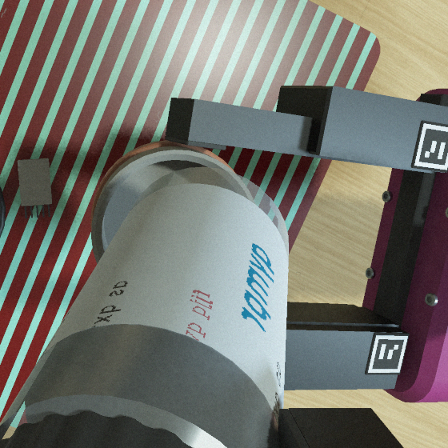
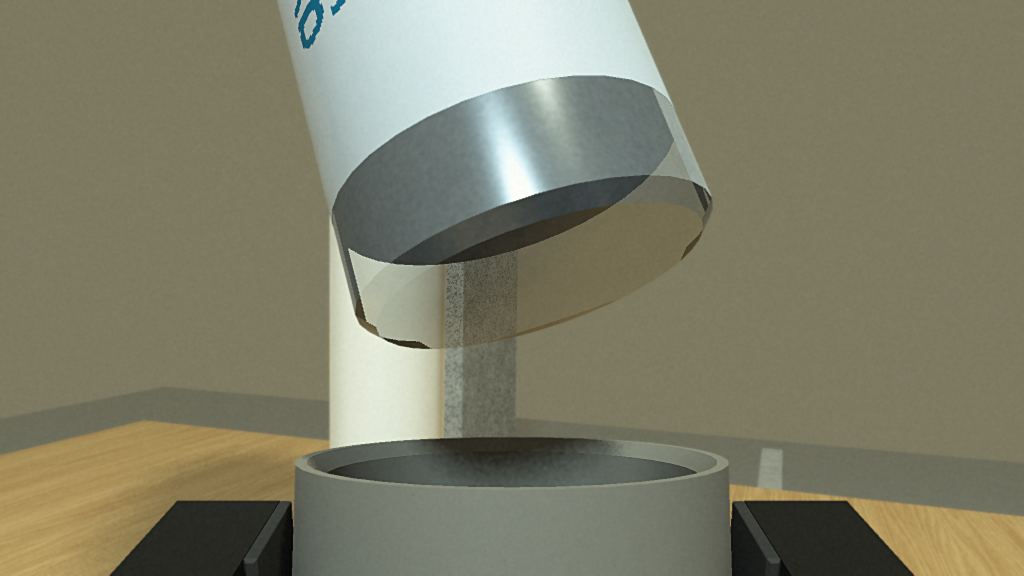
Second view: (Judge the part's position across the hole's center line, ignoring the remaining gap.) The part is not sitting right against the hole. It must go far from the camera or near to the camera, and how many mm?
Far from the camera, by 6.4 mm.
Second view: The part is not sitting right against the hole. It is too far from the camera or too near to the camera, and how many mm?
Too near to the camera, by 6.4 mm.
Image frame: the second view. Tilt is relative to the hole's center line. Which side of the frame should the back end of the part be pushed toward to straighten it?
Right
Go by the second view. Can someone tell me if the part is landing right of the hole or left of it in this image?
It's landing right of it.
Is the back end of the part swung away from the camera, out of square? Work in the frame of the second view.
Yes
